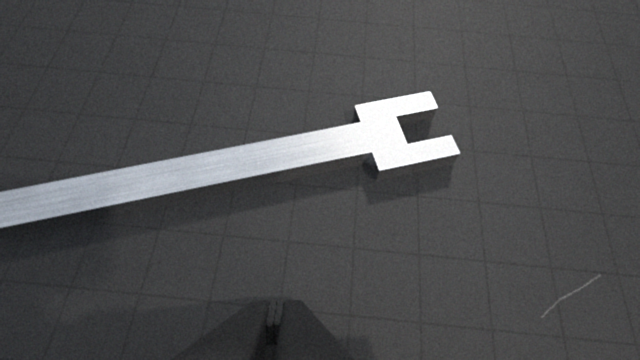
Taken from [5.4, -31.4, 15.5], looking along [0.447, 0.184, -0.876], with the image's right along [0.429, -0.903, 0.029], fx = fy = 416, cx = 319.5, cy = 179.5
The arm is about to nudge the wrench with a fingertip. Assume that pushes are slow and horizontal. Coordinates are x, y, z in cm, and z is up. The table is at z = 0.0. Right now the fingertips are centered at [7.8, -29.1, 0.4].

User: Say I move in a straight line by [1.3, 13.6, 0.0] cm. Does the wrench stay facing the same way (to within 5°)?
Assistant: No

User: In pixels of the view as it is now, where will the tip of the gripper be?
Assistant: [9, 139]

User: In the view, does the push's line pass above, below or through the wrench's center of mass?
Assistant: Below it
